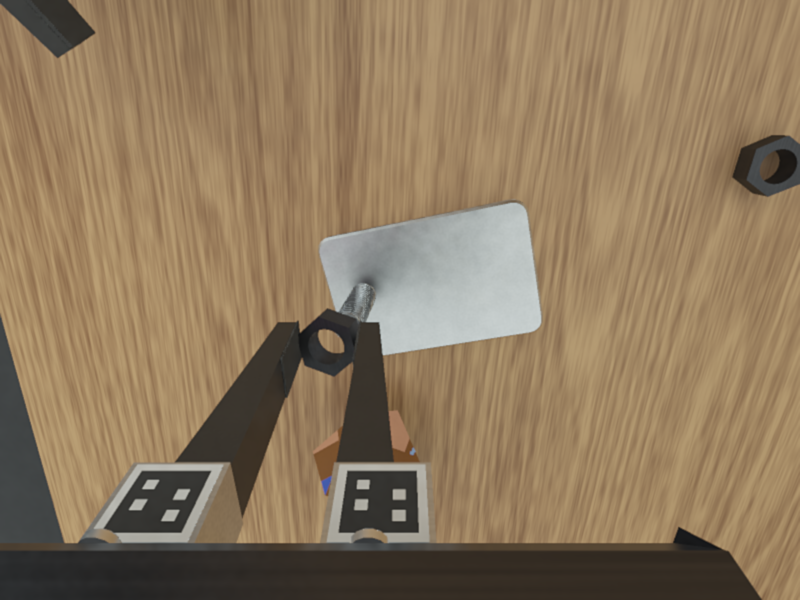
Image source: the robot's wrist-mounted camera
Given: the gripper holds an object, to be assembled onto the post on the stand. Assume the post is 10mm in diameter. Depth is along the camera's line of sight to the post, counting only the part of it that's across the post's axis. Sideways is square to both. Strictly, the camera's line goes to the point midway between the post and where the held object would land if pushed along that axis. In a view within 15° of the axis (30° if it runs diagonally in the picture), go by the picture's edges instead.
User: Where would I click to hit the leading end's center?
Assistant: x=335, y=336
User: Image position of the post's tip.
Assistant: x=347, y=326
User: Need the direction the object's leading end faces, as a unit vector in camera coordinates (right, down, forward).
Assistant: [0.17, -0.27, 0.95]
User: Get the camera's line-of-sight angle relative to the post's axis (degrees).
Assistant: 27 degrees
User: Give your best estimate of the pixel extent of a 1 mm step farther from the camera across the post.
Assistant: 2.8
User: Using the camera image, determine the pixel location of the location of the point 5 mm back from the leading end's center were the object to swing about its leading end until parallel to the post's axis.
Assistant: x=331, y=344
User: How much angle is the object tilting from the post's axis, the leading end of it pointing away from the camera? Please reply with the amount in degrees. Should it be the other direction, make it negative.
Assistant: 2
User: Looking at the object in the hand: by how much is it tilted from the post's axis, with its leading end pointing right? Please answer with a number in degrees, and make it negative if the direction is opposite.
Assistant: 5
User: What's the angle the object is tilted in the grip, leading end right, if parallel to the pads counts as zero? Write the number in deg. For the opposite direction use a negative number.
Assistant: 10
